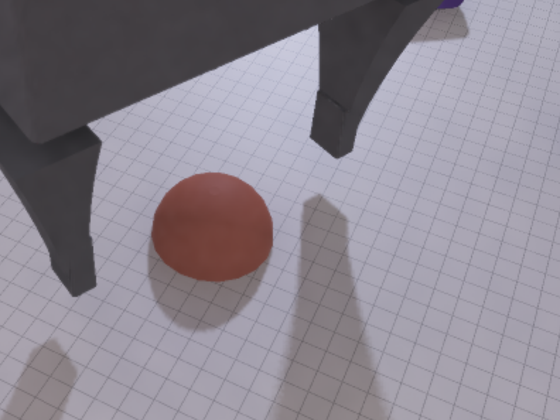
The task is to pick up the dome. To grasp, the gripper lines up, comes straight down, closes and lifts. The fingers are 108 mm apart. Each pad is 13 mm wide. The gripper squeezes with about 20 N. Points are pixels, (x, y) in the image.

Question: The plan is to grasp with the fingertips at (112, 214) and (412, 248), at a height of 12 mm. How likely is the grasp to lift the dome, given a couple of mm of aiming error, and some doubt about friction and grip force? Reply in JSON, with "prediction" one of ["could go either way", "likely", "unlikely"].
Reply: {"prediction": "could go either way"}
